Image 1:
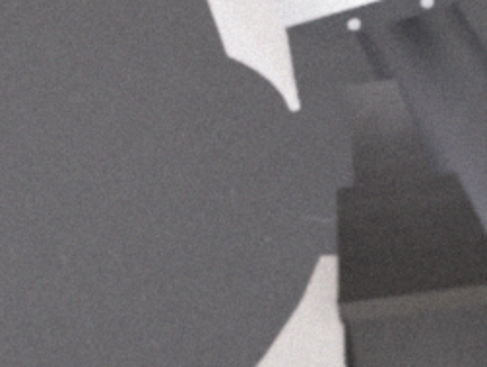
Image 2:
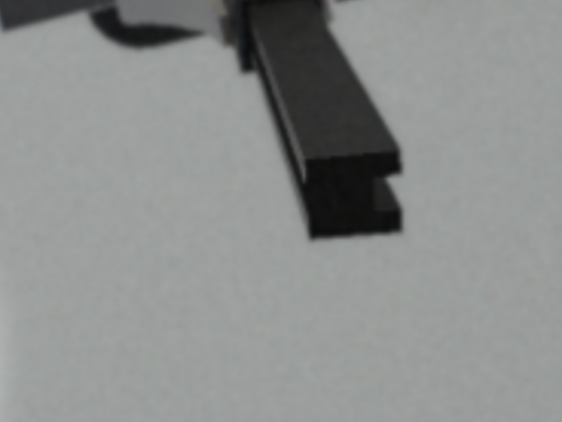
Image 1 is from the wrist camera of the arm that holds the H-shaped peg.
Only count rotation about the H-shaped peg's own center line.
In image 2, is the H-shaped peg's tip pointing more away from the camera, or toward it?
Toward
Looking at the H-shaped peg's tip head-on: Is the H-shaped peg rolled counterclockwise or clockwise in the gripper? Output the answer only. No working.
Clockwise
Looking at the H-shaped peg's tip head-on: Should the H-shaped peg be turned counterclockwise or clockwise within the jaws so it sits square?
Counterclockwise
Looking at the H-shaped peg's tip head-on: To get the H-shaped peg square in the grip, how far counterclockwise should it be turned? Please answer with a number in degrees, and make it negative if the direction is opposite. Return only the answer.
8
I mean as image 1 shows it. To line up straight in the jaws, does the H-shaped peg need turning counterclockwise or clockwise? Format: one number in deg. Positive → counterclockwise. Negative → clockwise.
-8
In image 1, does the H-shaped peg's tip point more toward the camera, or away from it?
Away
